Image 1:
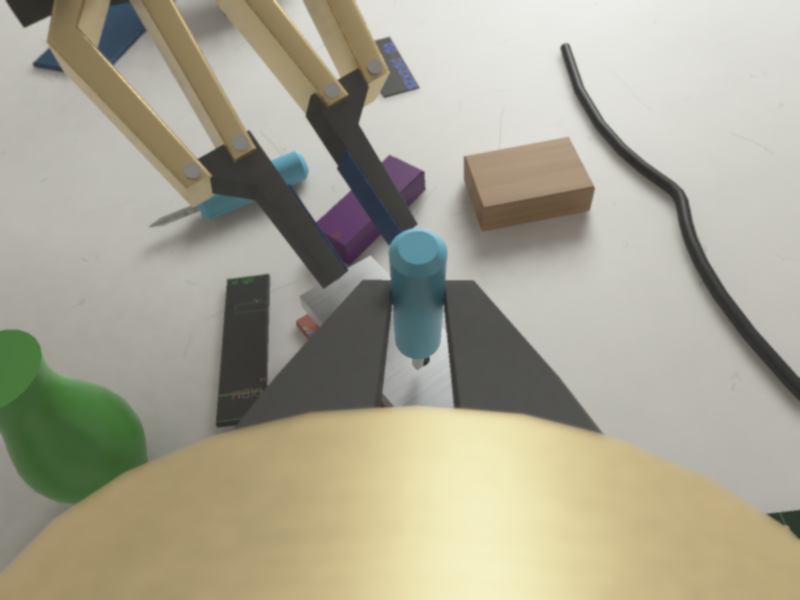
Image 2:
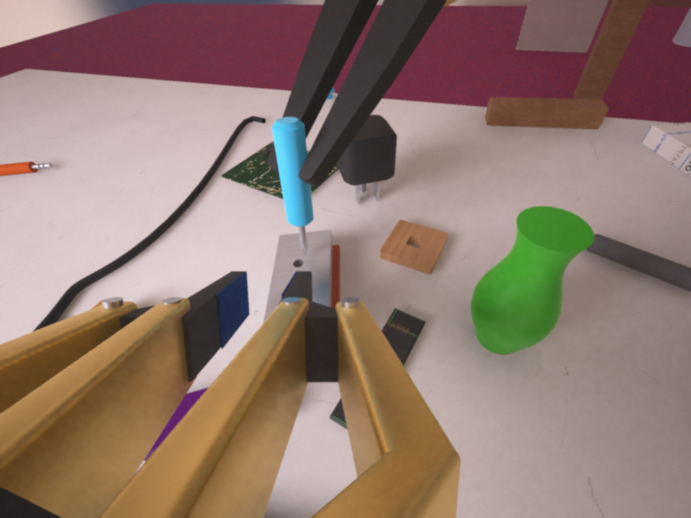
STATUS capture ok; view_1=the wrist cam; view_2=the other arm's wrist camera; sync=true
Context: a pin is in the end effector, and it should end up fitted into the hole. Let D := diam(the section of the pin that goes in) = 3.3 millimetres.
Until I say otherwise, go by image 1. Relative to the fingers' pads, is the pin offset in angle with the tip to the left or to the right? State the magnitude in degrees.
right, 0.1°

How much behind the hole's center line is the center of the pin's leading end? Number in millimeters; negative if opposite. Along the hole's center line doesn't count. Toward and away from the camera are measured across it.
-4.7

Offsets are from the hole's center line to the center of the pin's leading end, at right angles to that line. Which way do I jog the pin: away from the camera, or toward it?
away

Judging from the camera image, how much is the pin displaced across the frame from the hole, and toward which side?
0.9 mm toward the left

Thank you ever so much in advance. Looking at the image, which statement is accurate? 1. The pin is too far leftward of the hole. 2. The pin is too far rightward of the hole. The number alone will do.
1

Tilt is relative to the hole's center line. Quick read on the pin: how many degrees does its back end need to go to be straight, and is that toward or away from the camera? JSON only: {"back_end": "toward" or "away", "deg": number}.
{"back_end": "away", "deg": 9.3}
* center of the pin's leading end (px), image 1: (417, 369)
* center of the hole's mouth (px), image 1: (421, 359)
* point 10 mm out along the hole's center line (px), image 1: (421, 339)
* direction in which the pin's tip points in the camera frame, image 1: [0.02, 0.48, 0.88]
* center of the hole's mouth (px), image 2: (298, 263)
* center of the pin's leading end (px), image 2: (305, 255)
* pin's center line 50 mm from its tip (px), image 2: (292, 156)
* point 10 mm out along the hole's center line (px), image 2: (293, 248)
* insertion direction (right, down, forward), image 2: [0.13, 0.68, 0.72]
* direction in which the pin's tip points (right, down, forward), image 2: [0.03, 0.77, 0.63]
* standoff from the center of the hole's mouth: 1.5 mm
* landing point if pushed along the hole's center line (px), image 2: (306, 257)
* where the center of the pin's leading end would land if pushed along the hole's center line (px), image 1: (417, 372)
